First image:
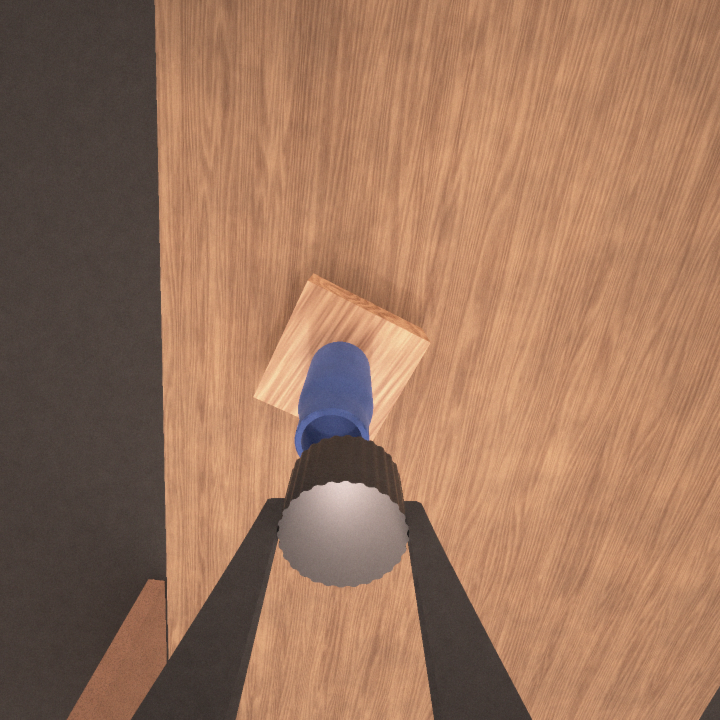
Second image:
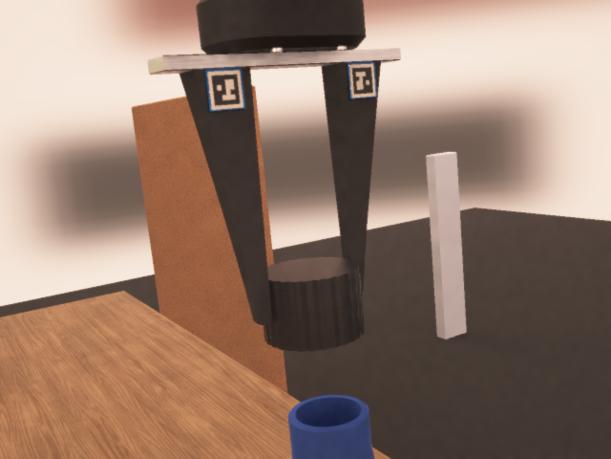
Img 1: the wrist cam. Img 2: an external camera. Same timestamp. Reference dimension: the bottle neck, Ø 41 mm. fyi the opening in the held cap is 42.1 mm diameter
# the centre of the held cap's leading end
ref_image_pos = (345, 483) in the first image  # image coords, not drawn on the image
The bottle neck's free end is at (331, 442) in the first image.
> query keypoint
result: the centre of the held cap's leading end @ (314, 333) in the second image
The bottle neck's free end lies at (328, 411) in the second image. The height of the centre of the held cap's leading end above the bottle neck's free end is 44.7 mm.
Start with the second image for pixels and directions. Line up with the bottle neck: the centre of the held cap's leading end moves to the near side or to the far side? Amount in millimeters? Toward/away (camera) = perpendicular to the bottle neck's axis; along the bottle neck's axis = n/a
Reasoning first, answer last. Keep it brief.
The second image: leading end at (314, 333), bottle neck at (328, 411)
The first image: leading end at (345, 483), bottle neck at (331, 442)
Let g be the gap along the axis, d the offset away from the second image's camera, and s the offset to the right in the second image
s ≈ -3.1 mm
In the second image it looks 36.3 mm out along the axis: 0.91 g + 0.42 d = 36.3
In the first image it looks 7.8 mm across the axis (right is positive): -0.52 d - 0.86 s = 7.8
Solving: g = 44.4 mm, d = -9.9 mm
=> 9.9 mm to the far side

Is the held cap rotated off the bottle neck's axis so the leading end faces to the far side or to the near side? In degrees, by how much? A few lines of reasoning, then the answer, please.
If it were straight, the held cap would be seen about 71° from end-on
It's seen about 71° from end-on
Its back end leans 71 - 71 = 0°
=> 0°

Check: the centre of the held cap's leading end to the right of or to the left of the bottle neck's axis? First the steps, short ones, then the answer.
Leading end at (314, 333), bottle neck at (328, 411)
Gap along the axis ≈ 44.7 mm
Pushed straight on, it lands at (323, 420)
Its miss has a component of 6.2 px left
Scale that way ≈ 2.02 px/mm
Offset = 6.2 / 2.02 = 3.1 mm
=> Left
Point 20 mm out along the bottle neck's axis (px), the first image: (329, 463)
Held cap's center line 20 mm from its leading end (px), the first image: (344, 514)
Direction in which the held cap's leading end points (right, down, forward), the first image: [-0.01, -0.32, 0.95]
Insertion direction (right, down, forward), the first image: [-0.01, -0.32, 0.95]
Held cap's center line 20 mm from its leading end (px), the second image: (310, 293)
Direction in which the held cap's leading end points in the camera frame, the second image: [0.10, 0.98, 0.18]
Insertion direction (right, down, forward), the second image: [0.10, 0.98, 0.18]
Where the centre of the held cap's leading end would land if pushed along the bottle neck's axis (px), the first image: (347, 432)
